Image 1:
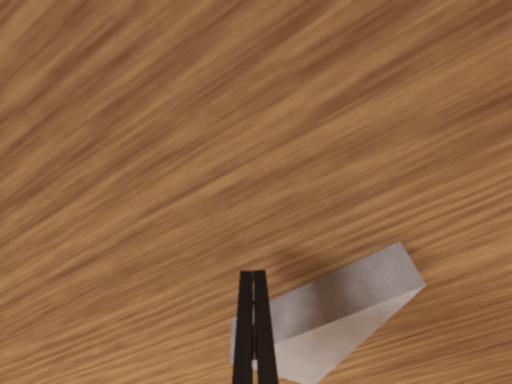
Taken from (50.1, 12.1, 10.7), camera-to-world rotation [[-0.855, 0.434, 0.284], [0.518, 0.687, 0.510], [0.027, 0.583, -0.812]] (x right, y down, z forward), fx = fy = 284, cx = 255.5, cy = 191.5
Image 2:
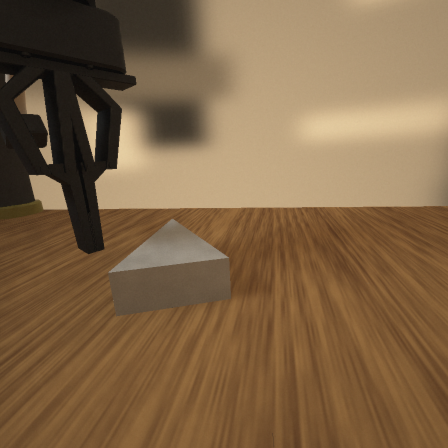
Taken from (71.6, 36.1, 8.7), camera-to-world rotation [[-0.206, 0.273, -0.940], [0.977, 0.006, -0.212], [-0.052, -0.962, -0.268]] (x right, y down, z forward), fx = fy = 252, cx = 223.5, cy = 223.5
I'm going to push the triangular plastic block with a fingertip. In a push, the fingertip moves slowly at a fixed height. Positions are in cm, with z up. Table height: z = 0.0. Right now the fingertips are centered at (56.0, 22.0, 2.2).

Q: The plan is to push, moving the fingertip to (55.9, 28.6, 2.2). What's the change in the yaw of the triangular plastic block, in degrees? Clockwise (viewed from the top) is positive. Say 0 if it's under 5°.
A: 0
